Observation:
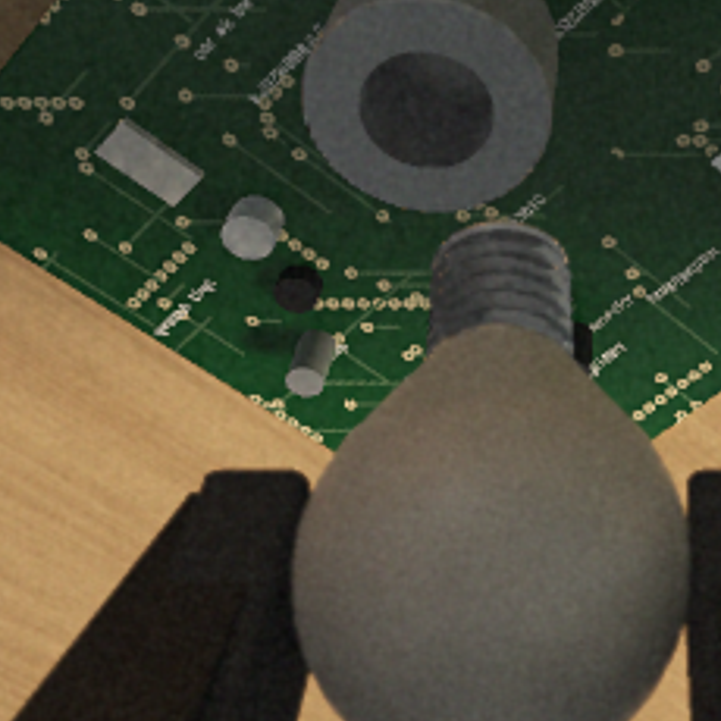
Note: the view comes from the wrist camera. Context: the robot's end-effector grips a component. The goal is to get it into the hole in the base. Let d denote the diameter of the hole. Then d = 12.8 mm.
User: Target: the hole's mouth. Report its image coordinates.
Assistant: [426, 111]
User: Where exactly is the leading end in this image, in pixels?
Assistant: [501, 265]
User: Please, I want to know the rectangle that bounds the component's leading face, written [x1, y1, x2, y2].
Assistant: [434, 218, 568, 309]
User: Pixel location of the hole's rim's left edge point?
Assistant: [359, 97]
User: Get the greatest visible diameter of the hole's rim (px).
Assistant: 137
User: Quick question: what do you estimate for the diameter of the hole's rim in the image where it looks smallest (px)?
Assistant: 115
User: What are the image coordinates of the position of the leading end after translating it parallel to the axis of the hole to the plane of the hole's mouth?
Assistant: [516, 170]
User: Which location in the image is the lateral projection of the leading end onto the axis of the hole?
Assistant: [399, 202]
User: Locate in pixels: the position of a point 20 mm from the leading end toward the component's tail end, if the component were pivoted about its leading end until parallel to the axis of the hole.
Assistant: [475, 438]
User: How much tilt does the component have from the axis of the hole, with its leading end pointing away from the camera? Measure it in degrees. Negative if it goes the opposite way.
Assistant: -8
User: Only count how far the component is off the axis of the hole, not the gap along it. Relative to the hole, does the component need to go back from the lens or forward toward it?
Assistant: Forward toward the lens, 4.3 mm.
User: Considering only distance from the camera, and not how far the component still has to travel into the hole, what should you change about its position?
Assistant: Move it closer to the camera
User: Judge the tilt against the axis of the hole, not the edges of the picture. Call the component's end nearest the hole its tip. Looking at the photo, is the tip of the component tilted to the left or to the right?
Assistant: To the left.
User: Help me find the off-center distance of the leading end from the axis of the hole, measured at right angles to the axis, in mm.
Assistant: 10.4
